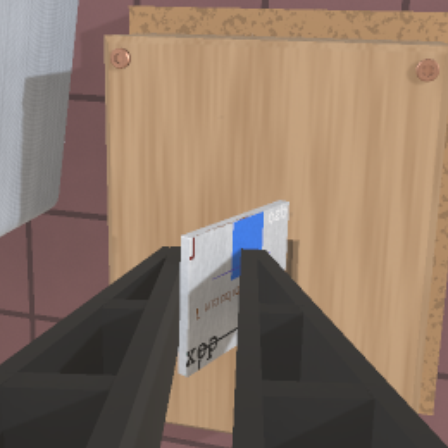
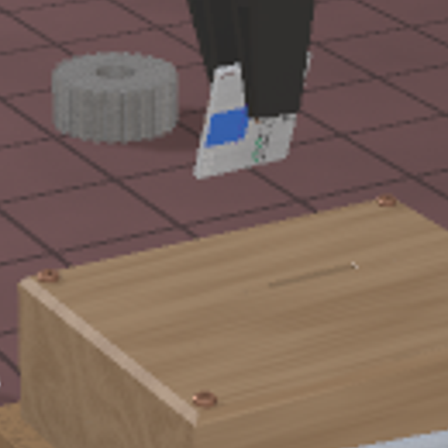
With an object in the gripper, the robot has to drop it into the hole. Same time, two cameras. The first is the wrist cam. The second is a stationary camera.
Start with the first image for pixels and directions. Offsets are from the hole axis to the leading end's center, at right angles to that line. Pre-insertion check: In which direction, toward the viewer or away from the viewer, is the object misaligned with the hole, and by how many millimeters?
Toward the viewer, 19.3 mm
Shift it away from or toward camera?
Away
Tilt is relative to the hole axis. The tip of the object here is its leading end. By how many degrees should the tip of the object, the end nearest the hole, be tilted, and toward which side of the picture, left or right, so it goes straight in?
20.7° to the left
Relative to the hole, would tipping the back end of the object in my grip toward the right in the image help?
Yes
